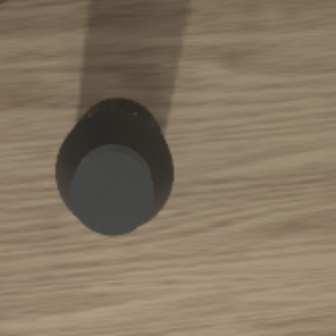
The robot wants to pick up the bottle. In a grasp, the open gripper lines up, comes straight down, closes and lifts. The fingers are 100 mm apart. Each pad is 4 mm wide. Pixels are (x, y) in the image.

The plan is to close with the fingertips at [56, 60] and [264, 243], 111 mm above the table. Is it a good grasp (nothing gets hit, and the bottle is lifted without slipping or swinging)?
No.
